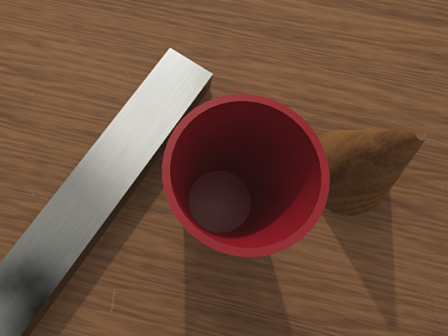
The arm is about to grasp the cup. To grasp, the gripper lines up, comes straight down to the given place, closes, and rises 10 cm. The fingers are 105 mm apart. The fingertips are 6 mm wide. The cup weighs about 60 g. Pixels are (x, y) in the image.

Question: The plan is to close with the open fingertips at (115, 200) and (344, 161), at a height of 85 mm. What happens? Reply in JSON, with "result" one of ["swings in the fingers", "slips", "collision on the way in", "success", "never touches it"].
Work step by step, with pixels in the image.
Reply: Way in: clear.
The fingers overlap it by 8 mm from their tips.
Width at the pads: 70 mm
Once gripped, the pads press on it head-on.
Weight: about 60 g
Center of mass: (228, 190), 7 mm horizontally from the middle of where it's gripped
The pads can hold that.
Answer: {"result": "success"}
